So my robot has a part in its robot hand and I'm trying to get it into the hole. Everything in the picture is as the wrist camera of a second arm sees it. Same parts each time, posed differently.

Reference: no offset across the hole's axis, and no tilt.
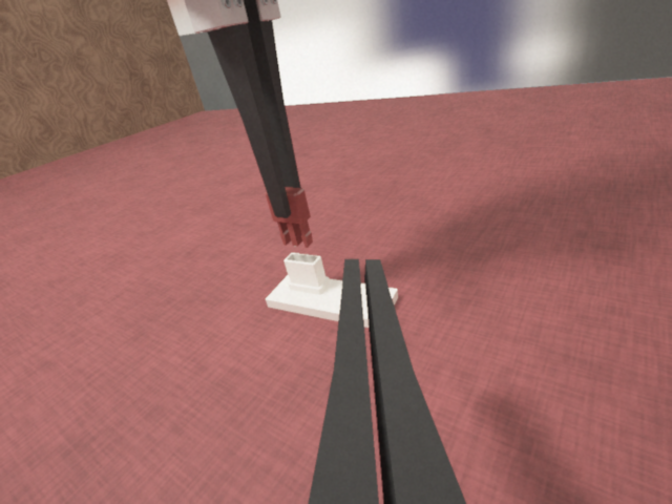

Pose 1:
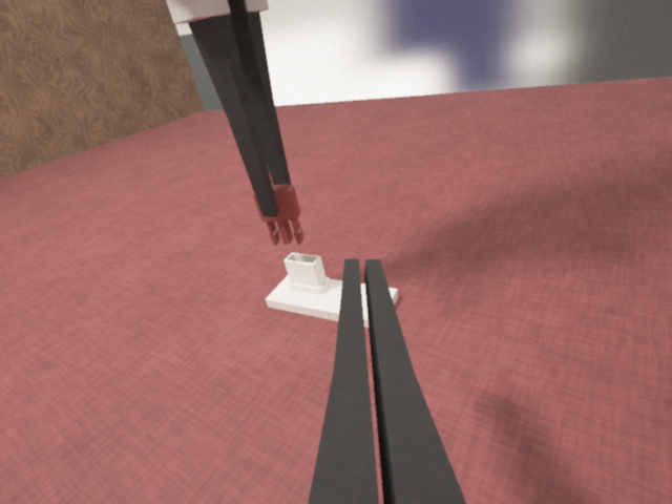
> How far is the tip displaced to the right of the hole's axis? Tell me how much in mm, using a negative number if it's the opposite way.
-5.6

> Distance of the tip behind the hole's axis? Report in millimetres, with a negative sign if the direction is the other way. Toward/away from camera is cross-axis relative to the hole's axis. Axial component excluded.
-2.8
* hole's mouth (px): (302, 258)

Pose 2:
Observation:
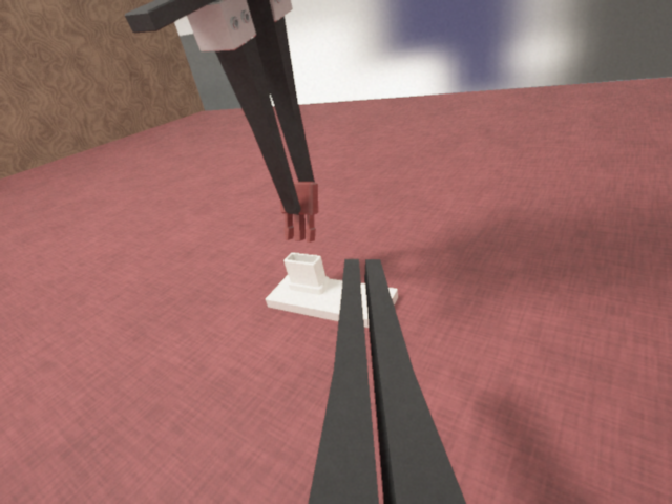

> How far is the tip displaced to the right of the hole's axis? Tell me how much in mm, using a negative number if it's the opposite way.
1.7

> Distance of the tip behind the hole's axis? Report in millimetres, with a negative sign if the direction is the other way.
1.5
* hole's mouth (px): (302, 258)

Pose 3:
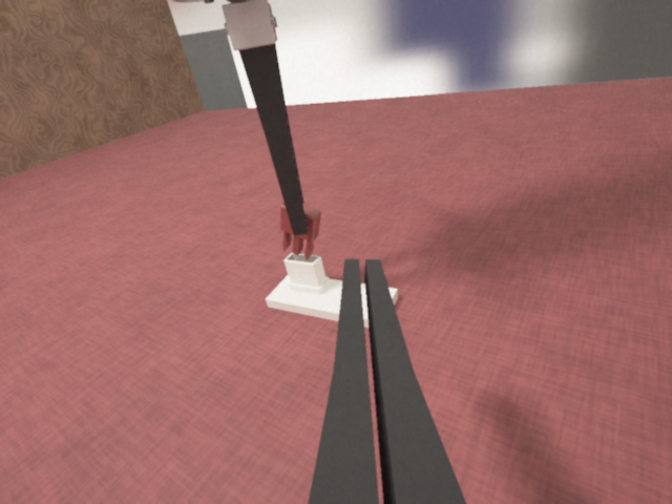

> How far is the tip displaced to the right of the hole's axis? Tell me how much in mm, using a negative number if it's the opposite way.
-1.9

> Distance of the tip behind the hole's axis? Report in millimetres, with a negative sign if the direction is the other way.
3.5
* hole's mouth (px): (302, 258)

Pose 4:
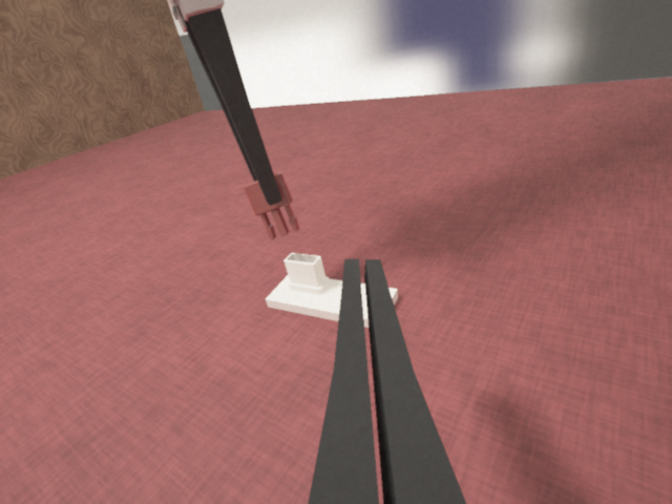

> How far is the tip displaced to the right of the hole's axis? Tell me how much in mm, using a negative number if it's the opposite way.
-6.4

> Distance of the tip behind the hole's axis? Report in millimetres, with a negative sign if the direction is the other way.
1.7
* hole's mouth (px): (302, 258)

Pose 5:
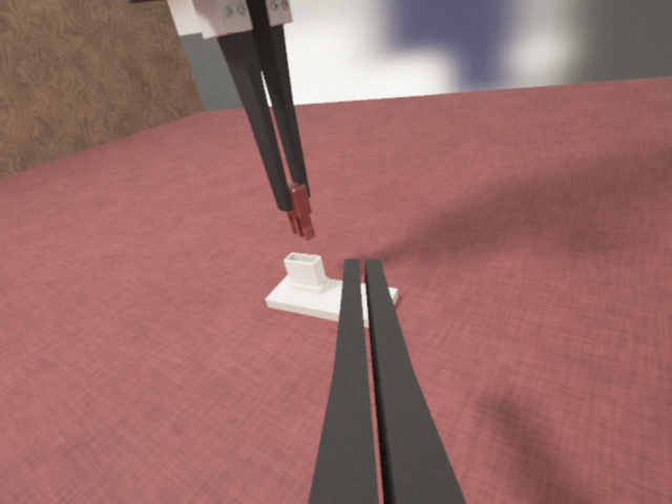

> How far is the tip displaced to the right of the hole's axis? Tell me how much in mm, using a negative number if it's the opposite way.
5.2

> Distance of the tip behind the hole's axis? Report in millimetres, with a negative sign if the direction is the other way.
14.5
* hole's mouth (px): (302, 258)

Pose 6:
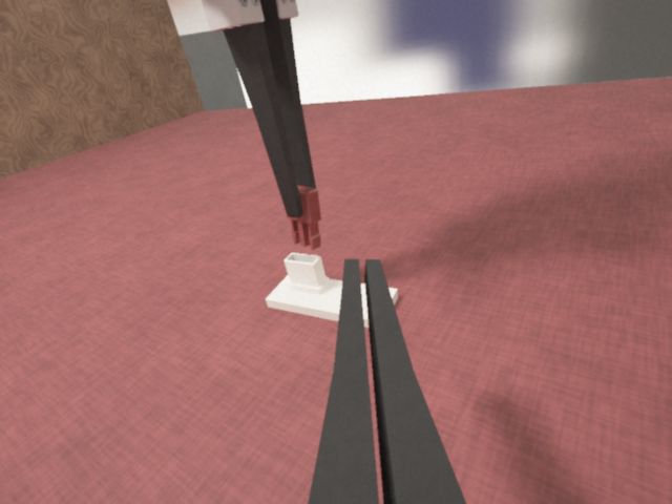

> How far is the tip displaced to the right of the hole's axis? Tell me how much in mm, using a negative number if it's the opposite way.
5.5

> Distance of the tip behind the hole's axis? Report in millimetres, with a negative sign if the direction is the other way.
-3.9
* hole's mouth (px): (302, 258)

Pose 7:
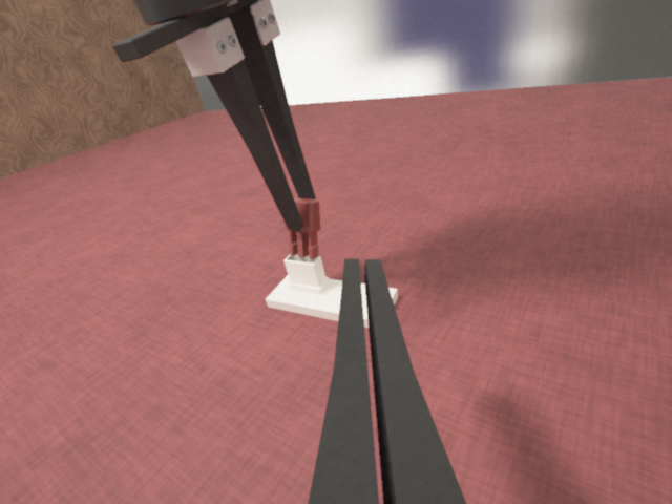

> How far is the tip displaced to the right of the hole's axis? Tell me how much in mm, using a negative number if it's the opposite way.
1.8

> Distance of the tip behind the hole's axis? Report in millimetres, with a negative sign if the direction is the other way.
-1.6
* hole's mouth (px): (302, 258)
